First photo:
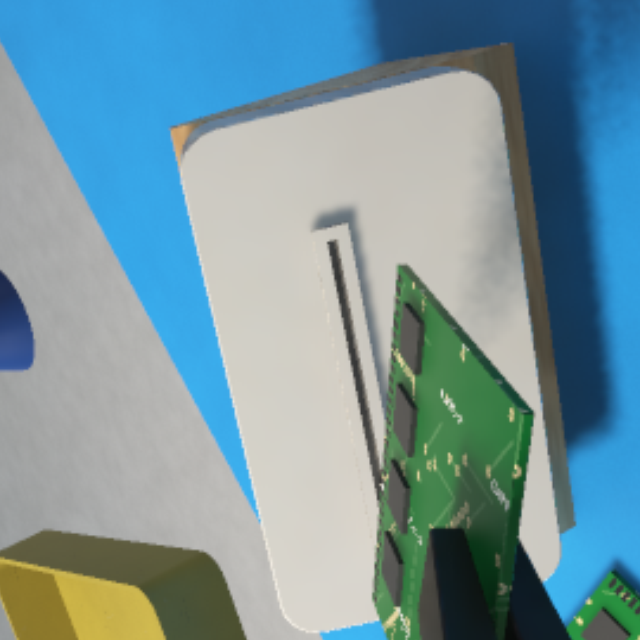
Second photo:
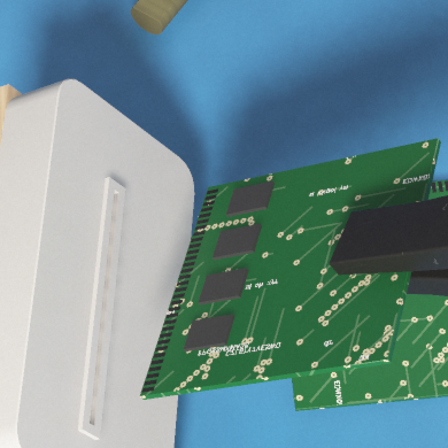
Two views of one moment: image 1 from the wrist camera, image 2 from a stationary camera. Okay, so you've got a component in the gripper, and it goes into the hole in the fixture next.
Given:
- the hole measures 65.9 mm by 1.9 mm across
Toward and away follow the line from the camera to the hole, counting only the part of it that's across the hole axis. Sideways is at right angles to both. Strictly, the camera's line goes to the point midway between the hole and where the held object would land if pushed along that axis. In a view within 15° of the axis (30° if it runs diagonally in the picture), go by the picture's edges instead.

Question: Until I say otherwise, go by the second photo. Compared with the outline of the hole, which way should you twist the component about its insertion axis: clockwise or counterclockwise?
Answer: Twist it counterclockwise.

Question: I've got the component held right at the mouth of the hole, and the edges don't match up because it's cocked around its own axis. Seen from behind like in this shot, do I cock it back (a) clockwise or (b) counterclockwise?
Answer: b

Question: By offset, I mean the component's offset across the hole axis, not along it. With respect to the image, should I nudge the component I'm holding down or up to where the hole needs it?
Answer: up

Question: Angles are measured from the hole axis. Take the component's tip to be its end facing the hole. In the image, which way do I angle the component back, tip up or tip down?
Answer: Tip down

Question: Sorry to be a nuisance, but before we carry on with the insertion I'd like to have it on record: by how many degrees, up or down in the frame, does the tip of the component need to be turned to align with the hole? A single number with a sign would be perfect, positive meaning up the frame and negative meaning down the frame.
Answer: -4°

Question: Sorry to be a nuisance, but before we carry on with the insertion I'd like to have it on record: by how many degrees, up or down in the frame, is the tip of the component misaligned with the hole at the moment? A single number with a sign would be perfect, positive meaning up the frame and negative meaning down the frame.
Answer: +4°
